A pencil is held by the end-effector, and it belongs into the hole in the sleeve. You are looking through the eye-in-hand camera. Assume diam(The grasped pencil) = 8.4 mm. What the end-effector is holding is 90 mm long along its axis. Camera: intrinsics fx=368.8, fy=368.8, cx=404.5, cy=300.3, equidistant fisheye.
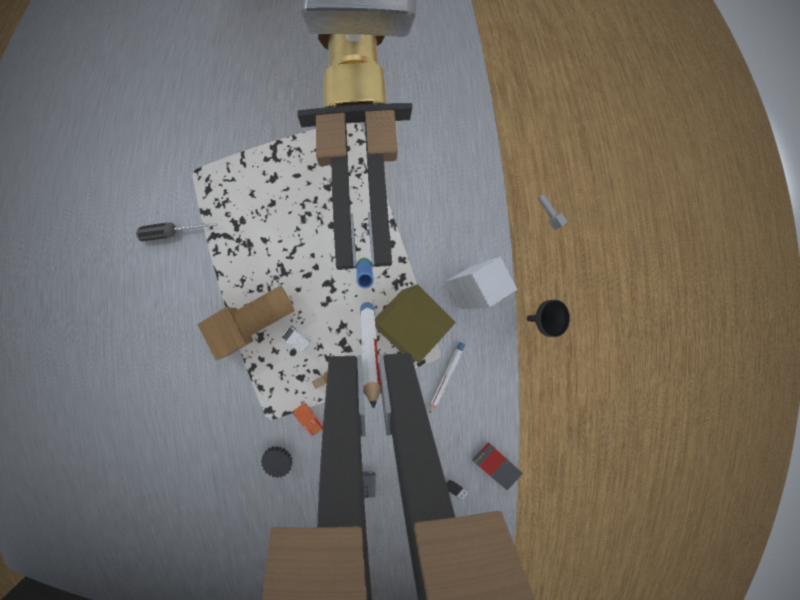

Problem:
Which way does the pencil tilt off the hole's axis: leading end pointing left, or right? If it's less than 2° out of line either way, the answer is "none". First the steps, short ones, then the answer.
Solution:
Leading end at (367, 307)
50 mm back along its center line: (369, 352)
If it were straight, that would be at (370, 352)
The difference has a component of 0.7 px left
At about 2.14 px/mm, that's 0.7 / 2.14 = 0.3 mm
Its tail end leans asin(0.3 / 50) = 0° that way
Answer: none

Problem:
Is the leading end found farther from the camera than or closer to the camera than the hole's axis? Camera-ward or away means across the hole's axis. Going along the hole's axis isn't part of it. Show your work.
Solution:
Leading end at (367, 307), hole at (365, 280)
Gap along the axis ≈ 27.1 mm
Pushed straight in, it lands at (366, 290)
Its miss has a component of 9.9 px farther from the camera
Scale that way ≈ 1.43 px/mm
Offset = 9.9 / 1.43 = 6.9 mm
Answer: Farther

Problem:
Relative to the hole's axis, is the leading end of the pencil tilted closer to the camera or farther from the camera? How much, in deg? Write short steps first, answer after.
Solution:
If it were straight, the pencil would be seen about 25° from end-on
It's seen about 25° from end-on
Its tail end leans 25 - 25 = 0°
Answer: 0°

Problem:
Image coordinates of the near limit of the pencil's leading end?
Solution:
(366, 302)

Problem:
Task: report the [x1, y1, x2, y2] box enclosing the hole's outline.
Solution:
[358, 274, 371, 287]

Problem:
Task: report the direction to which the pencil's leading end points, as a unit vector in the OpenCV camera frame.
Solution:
[-0.12, -0.40, 0.91]

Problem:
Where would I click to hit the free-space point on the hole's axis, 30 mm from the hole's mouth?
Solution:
(366, 299)
